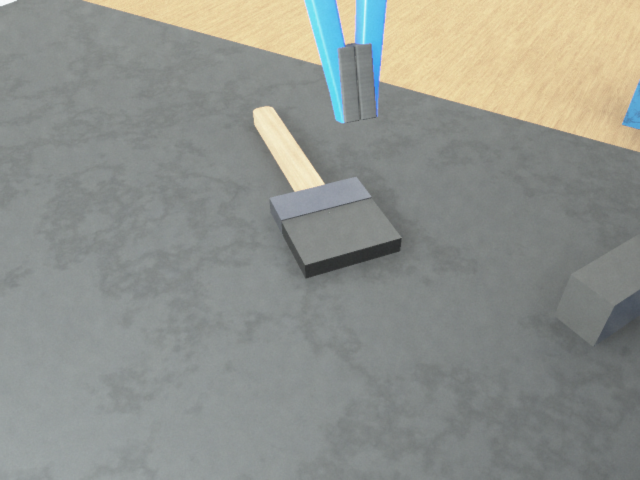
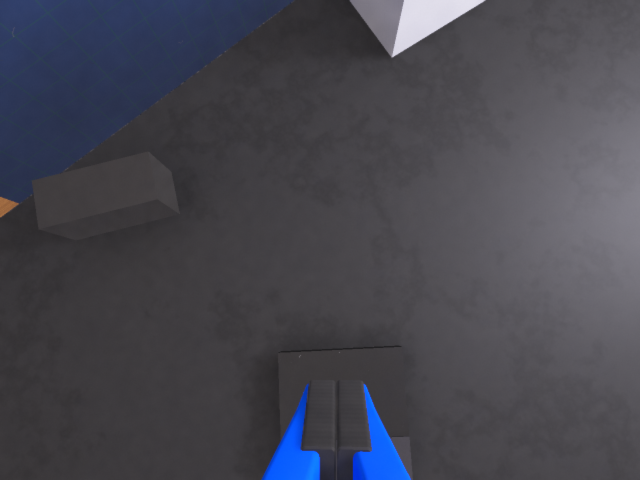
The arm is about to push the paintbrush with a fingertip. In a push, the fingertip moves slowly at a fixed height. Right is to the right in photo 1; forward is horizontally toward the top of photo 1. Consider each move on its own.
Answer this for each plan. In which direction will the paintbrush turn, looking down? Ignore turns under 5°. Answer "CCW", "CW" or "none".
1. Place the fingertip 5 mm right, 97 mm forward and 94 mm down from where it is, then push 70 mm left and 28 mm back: CCW
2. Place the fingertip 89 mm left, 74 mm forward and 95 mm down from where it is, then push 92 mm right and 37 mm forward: CW
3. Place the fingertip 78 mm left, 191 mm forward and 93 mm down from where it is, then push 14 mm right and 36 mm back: none
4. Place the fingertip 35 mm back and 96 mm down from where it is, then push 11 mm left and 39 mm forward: none
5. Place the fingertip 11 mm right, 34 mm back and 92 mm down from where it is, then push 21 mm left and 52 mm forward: none
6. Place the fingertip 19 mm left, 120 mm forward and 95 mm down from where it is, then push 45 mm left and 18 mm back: CCW
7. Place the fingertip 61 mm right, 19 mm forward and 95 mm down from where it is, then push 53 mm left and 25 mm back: CW
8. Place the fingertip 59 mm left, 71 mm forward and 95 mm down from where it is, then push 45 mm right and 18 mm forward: CW
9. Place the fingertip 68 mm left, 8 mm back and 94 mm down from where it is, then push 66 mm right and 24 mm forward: CCW
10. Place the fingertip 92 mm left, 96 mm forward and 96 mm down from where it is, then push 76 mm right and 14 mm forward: CW
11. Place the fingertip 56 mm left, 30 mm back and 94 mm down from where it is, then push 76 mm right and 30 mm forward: CCW
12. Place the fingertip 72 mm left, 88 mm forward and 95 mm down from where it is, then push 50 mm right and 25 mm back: CW
